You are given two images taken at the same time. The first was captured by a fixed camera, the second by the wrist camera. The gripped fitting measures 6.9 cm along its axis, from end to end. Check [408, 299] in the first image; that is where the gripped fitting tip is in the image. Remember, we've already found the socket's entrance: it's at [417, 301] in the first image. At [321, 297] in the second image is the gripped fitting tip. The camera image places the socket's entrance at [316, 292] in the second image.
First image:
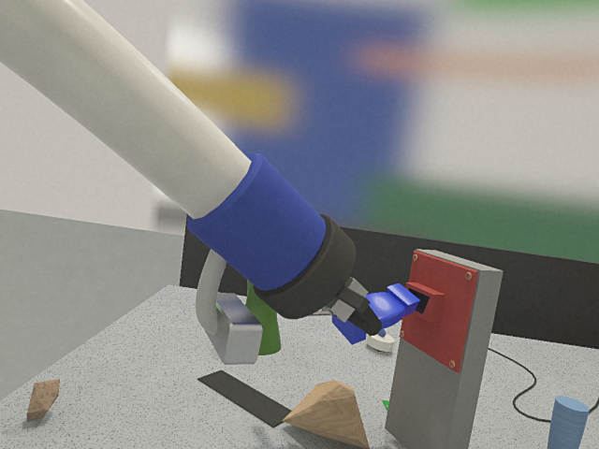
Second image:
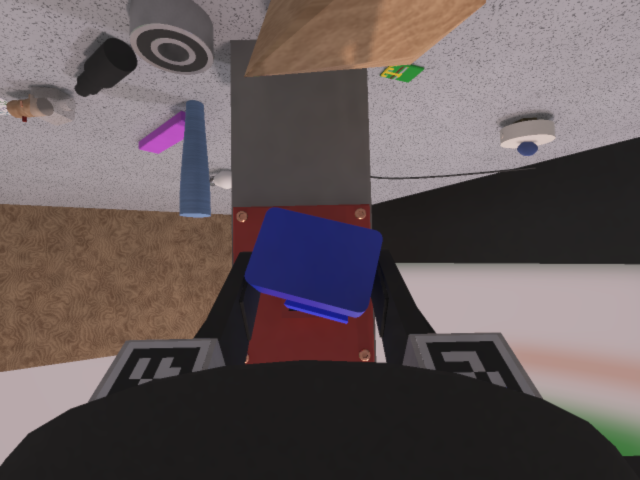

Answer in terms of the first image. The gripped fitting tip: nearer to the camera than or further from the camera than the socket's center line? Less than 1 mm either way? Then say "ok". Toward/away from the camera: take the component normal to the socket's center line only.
further

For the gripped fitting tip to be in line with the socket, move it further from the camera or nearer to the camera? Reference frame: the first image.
nearer

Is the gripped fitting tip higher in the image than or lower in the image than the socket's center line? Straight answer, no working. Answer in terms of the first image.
higher

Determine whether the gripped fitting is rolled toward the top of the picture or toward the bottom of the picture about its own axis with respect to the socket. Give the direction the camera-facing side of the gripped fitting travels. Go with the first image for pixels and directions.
down

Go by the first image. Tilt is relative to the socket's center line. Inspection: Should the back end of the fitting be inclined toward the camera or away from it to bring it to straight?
The back end should be inclined 4° toward the camera.

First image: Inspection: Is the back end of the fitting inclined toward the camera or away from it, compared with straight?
The back end is inclined 4° away from the camera.

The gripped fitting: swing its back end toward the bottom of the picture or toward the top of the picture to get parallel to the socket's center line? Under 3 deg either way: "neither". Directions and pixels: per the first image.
up

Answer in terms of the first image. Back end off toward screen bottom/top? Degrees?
Toward screen bottom, 16°
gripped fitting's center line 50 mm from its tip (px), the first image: [362, 316]
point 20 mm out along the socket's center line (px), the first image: [399, 301]
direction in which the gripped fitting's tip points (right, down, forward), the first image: [0.88, -0.21, 0.42]
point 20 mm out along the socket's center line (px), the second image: [316, 297]
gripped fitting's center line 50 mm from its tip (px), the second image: [317, 273]
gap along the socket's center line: 8.4 mm
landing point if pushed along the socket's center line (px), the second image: [321, 295]
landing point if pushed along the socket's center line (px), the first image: [415, 299]
